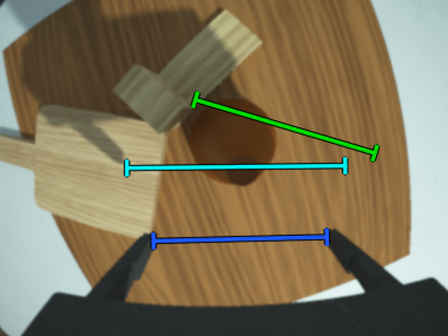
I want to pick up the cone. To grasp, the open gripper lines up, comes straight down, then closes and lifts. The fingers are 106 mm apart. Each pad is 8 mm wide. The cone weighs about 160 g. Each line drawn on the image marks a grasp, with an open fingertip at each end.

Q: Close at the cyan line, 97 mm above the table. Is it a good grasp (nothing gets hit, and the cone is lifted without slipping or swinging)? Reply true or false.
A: true
